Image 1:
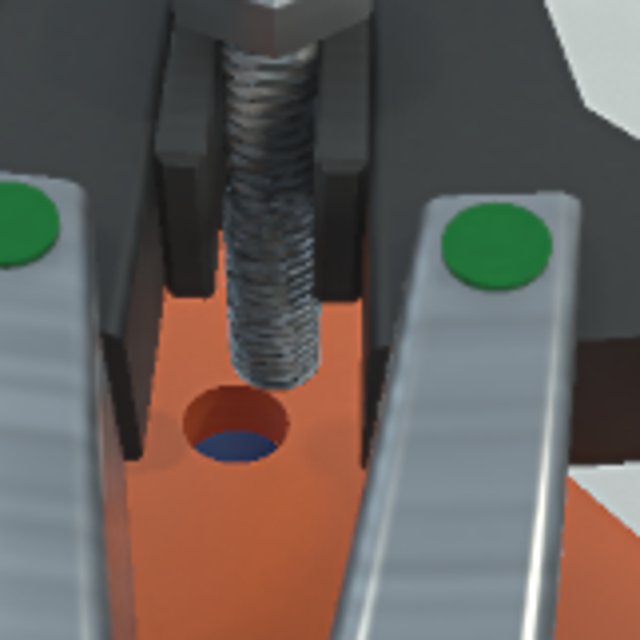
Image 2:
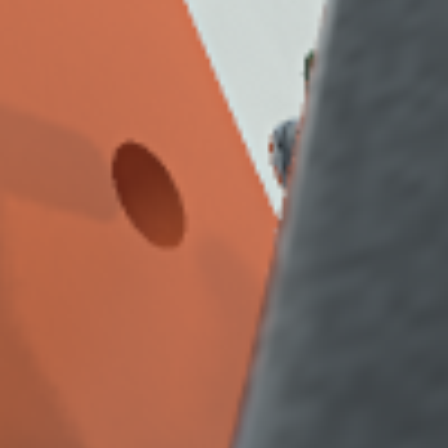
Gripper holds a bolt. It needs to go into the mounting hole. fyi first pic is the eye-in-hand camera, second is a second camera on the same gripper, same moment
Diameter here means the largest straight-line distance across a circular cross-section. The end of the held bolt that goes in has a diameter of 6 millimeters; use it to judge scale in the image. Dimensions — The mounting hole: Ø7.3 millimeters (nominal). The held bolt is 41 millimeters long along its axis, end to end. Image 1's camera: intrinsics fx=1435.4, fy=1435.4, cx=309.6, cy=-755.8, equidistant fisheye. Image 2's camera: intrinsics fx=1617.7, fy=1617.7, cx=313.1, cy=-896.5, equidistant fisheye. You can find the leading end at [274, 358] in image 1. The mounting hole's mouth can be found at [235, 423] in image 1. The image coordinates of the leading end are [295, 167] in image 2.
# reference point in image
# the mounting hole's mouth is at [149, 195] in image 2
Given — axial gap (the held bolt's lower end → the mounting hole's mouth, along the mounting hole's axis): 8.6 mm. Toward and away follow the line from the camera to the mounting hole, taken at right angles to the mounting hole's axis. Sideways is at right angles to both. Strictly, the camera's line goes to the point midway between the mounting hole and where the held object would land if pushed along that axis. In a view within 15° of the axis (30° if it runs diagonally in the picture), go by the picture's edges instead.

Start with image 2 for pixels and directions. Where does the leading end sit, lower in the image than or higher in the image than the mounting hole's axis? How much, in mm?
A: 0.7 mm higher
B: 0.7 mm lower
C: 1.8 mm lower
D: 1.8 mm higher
C
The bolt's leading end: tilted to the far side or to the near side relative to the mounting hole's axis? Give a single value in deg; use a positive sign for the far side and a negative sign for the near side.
3.9
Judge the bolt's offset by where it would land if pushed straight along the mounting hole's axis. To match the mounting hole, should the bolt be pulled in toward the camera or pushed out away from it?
Pulled in
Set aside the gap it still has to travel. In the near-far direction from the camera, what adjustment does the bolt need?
Move it nearer the camera.
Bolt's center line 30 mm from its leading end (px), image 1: [271, 76]
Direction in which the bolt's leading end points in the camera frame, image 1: [-0.01, 0.97, 0.25]
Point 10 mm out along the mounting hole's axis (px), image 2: [290, 138]
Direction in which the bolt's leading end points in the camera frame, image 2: [-0.84, 0.51, 0.18]
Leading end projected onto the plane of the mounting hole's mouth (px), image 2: [176, 214]
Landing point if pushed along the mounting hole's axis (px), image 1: [274, 425]
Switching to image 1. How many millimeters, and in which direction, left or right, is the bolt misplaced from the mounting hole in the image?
2.7 mm, right
